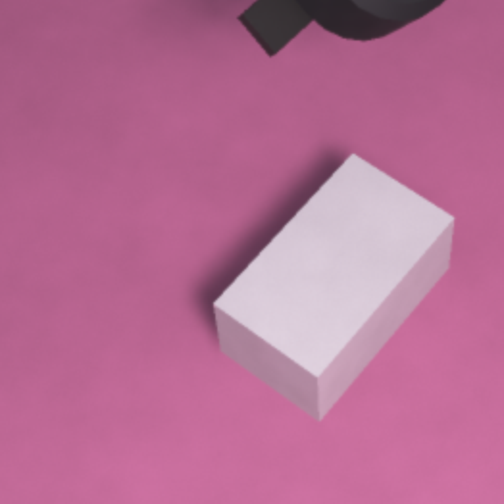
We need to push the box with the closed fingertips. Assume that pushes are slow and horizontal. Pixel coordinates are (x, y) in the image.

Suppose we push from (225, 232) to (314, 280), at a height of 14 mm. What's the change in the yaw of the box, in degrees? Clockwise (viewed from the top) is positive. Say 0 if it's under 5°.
0
